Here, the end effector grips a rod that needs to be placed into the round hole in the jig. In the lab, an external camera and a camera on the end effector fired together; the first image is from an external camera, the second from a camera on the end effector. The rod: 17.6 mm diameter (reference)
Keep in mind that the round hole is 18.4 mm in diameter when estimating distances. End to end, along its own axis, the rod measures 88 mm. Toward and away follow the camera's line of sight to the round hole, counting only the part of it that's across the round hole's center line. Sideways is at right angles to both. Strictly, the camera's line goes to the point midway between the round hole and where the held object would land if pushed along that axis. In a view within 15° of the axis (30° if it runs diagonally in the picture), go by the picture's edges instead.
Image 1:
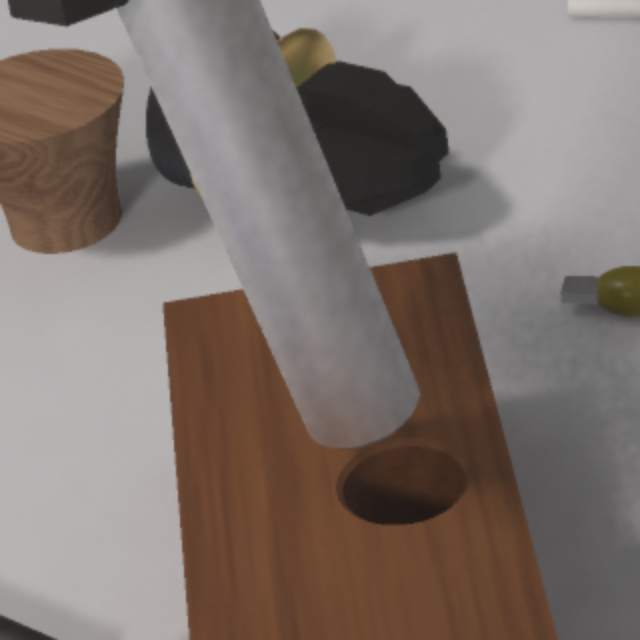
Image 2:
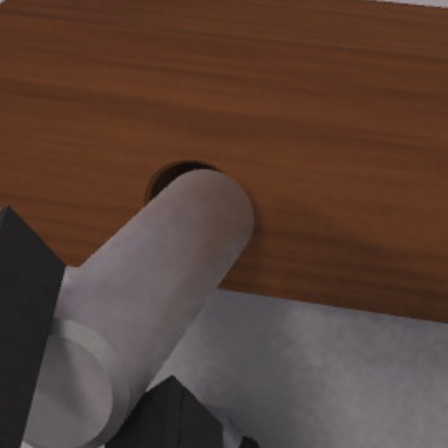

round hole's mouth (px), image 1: (403, 480)
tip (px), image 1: (366, 416)
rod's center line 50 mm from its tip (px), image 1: (246, 137)
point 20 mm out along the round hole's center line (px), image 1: (386, 373)
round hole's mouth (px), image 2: (194, 209)
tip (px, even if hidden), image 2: (207, 215)
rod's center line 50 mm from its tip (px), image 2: (136, 296)
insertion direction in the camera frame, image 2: [0.25, -0.50, 0.83]
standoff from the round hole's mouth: 0.0094 m
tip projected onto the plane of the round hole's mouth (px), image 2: (219, 194)
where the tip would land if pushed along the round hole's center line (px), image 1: (374, 465)

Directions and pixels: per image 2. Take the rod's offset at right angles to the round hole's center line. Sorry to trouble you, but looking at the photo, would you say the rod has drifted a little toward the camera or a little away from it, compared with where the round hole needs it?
toward

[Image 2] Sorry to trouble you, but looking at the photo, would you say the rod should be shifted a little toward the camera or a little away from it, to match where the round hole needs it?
away

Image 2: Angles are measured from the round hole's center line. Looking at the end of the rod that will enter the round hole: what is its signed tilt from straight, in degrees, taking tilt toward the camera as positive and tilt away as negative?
-11°

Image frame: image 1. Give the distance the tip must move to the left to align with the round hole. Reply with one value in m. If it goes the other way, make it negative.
-0.0039

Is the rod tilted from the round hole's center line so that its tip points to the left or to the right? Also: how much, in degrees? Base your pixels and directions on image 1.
right, 11 degrees

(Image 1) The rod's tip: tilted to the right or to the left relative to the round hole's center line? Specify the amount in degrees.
right, 11 degrees
